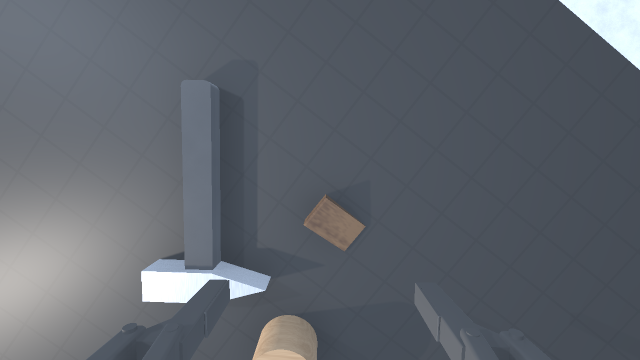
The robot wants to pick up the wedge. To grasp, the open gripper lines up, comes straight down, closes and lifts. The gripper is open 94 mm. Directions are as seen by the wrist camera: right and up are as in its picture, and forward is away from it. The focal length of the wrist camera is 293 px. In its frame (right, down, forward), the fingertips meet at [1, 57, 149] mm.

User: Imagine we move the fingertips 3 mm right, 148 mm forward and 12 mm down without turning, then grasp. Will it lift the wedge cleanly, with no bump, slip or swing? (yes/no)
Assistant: no
